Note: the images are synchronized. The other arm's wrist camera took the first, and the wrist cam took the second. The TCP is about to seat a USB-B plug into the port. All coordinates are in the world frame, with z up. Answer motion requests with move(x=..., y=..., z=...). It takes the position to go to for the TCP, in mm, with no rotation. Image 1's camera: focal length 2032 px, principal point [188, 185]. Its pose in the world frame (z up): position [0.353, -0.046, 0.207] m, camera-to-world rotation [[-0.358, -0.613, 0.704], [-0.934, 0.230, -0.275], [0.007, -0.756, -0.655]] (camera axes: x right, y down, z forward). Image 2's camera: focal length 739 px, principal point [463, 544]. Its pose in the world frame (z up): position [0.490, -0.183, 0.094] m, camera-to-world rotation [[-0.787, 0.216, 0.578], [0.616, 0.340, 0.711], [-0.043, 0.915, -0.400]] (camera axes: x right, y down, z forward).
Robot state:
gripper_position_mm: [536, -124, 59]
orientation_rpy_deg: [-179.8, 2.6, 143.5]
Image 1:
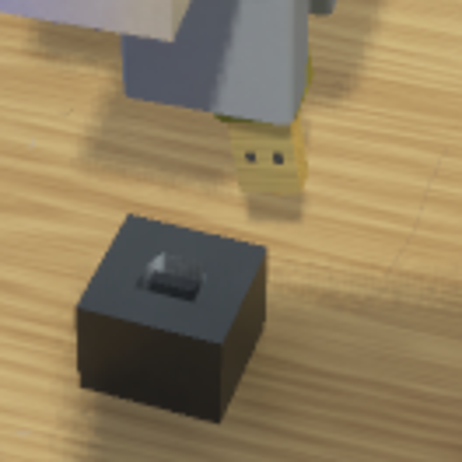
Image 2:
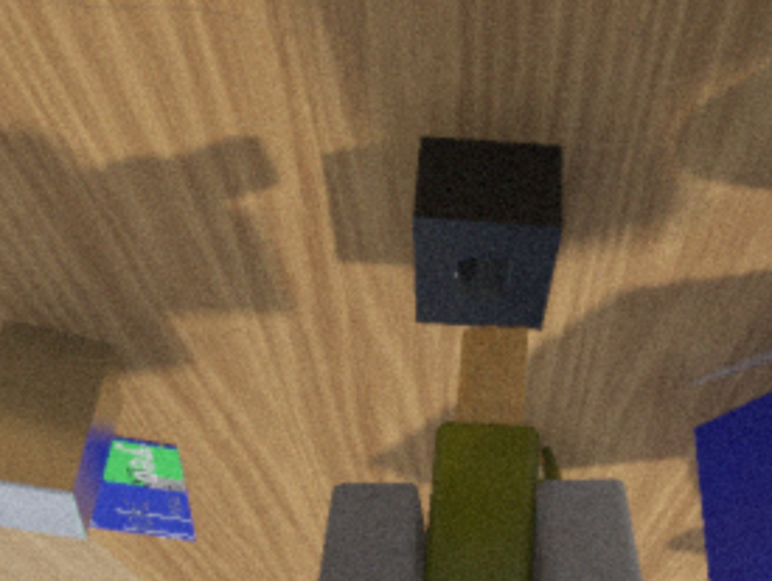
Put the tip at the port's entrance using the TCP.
move(x=546, y=-114, z=36)

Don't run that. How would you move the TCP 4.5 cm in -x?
move(x=491, y=-124, z=59)
